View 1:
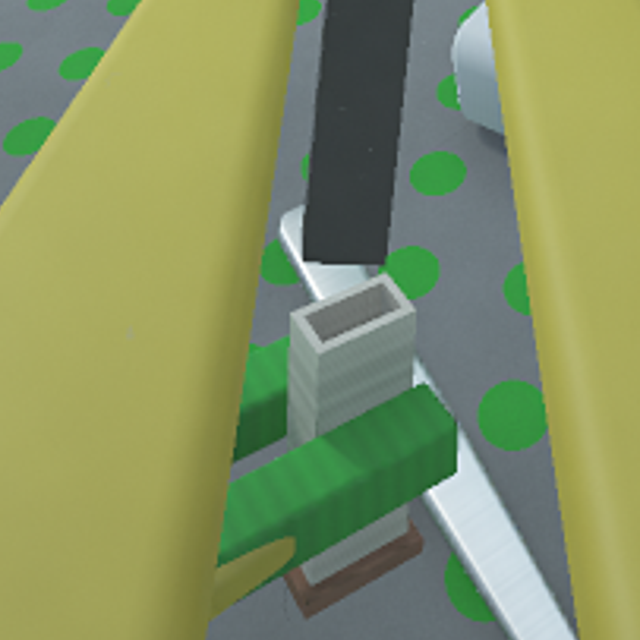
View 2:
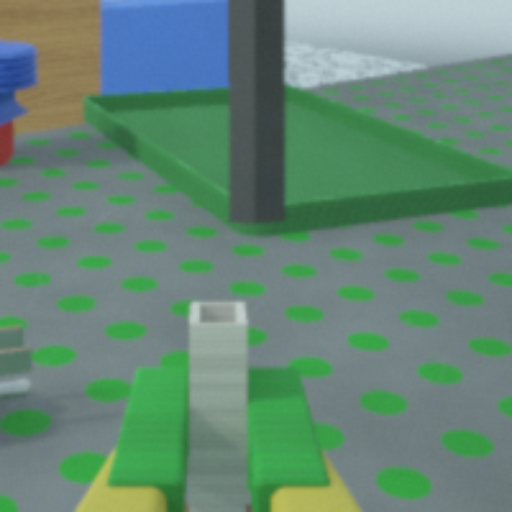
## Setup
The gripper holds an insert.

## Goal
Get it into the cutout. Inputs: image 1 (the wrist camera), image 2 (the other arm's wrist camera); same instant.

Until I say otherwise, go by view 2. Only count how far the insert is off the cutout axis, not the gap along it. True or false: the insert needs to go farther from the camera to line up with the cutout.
True
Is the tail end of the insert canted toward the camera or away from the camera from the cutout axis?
Away
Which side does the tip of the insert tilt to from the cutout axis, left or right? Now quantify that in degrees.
0°
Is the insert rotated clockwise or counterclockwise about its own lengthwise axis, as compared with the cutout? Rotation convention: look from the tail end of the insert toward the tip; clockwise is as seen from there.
Clockwise
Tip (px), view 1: [342, 254]
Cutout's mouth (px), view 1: [353, 311]
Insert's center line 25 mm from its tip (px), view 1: [363, 52]
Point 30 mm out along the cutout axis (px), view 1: [360, 88]
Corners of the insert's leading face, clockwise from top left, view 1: [300, 243], [383, 245], [386, 265], [300, 263]
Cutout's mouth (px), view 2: [217, 312]
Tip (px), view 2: [258, 221]
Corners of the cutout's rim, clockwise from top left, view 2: [200, 303], [235, 303], [237, 322], [198, 322]
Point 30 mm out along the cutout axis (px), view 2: [217, 92]
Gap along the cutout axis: 13.2 mm
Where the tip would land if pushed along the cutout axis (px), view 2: [257, 320]
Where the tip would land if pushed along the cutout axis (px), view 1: [339, 355]
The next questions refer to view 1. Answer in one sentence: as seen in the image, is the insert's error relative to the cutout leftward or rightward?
Its error is leftward.
